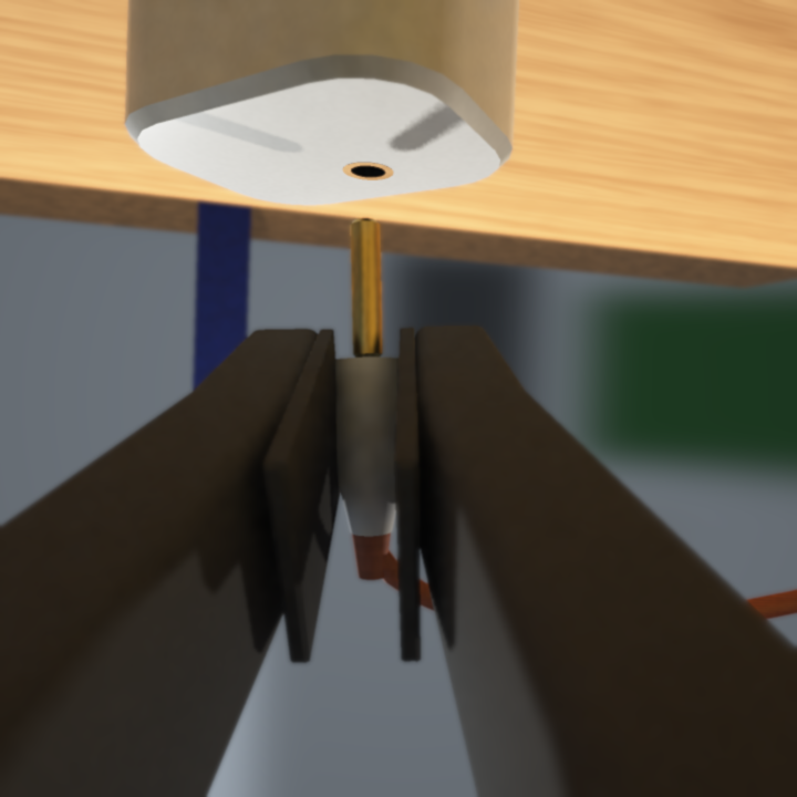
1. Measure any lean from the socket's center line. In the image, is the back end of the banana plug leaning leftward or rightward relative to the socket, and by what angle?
Rightward, 3°
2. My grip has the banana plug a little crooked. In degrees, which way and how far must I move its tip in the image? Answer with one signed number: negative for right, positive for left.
-3°
